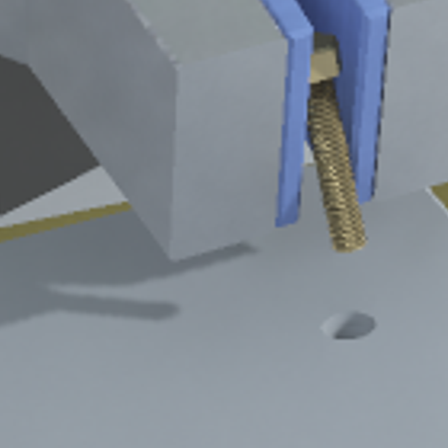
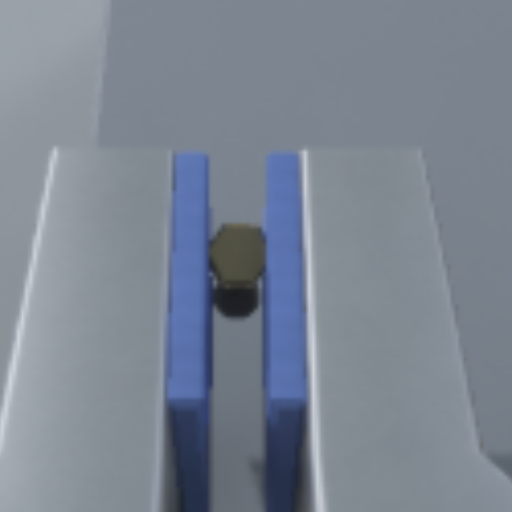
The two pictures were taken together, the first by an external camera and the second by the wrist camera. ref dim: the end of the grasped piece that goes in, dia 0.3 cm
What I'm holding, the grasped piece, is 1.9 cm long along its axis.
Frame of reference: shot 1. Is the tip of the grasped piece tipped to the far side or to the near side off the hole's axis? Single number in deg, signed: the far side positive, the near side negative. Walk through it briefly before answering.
If it were straight, the grasped piece would be seen about 60° from end-on
It's seen about 66° from end-on
Its upper end leans 66 - 60 = 6° to the far side, so its tip points to the near side
Final answer: -6

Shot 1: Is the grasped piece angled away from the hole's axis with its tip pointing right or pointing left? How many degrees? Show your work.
Tip at (349, 245)
10 mm back along its center line: (327, 137)
If it were straight, that would be at (339, 141)
The difference has a component of 11.3 px left
At about 12.29 px/mm, that's 11.3 / 12.29 = 0.9 mm
Its upper end leans asin(0.9 / 10) = 5° that way, so its tip points right
Final answer: 5° right
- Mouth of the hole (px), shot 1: (349, 325)
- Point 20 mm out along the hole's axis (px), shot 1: (328, 119)
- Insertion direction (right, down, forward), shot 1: [-0.02, 0.84, 0.54]
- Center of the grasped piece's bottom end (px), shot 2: (230, 273)
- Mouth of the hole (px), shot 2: (236, 296)
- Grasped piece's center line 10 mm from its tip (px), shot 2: (234, 263)
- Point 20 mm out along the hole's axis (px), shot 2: (236, 248)
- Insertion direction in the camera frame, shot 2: [0.00, 0.42, 0.91]
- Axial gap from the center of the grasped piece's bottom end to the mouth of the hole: 8.0 mm
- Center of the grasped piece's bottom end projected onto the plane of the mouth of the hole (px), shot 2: (230, 290)
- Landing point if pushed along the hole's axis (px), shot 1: (357, 326)

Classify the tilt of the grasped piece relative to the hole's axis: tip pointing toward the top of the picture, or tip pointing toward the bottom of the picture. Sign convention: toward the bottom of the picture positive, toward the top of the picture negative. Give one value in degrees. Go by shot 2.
-8

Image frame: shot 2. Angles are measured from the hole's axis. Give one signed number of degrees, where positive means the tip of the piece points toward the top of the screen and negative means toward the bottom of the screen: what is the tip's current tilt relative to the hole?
8
